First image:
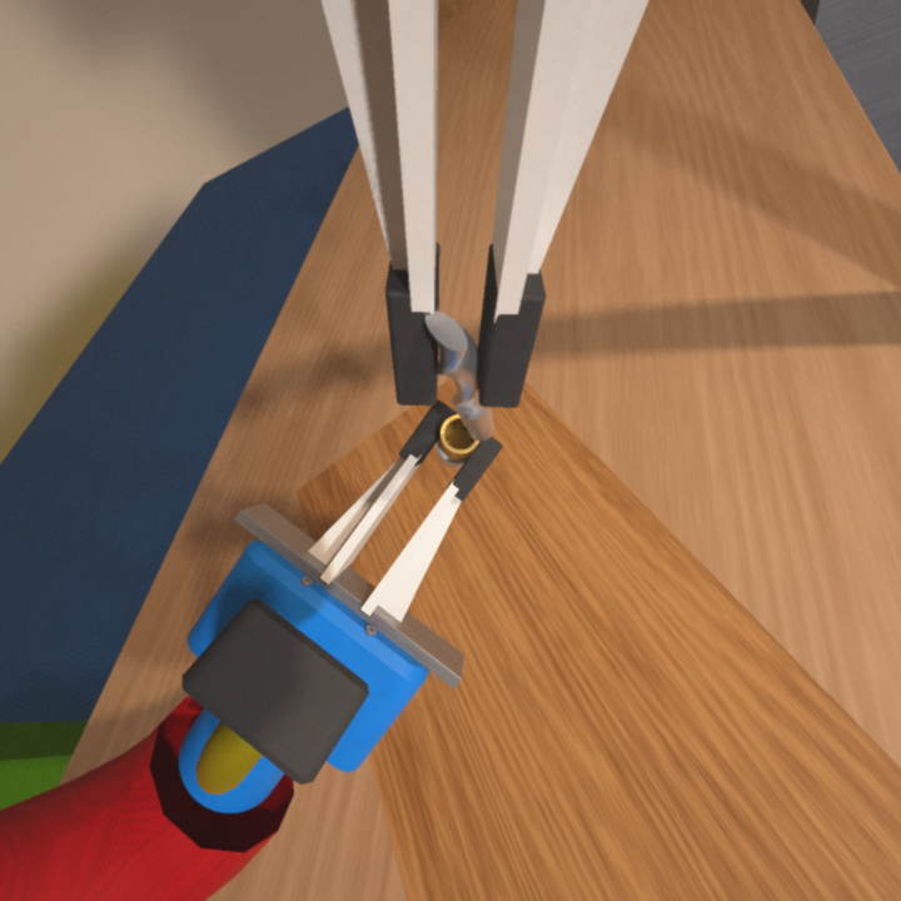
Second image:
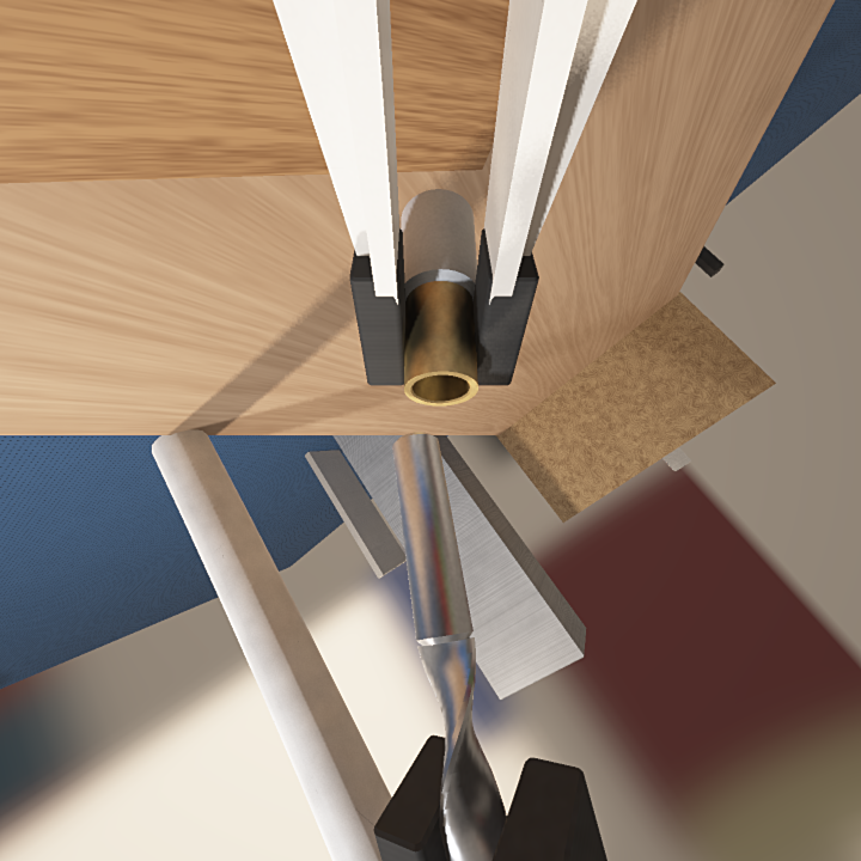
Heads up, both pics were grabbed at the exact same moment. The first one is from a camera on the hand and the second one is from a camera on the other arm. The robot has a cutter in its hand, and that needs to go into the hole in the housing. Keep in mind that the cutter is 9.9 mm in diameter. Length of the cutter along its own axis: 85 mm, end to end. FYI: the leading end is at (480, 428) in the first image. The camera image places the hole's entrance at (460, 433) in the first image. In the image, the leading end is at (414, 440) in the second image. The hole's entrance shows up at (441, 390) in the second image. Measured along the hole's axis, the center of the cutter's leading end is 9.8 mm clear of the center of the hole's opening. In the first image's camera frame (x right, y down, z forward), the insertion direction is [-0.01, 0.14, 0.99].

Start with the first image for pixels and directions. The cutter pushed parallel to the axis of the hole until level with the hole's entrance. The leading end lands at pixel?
(478, 433)
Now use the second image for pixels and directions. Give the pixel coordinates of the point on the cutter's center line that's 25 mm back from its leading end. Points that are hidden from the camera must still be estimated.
(433, 561)
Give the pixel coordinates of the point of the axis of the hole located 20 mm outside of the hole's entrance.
(443, 482)
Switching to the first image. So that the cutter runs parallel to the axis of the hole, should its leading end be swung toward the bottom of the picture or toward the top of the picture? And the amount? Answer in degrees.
1 degree up
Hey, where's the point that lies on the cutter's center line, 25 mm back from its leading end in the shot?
(475, 412)
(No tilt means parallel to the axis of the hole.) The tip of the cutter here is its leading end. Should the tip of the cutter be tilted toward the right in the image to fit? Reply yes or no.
no
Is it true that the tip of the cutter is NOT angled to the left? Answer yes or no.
yes
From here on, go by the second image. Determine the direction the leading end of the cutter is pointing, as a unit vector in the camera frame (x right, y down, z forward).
[-0.15, -0.88, 0.45]
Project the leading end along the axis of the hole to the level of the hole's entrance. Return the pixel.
(415, 399)
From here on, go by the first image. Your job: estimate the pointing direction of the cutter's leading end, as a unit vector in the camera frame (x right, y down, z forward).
[0.16, 0.15, 0.98]
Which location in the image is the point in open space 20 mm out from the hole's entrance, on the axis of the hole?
(463, 423)
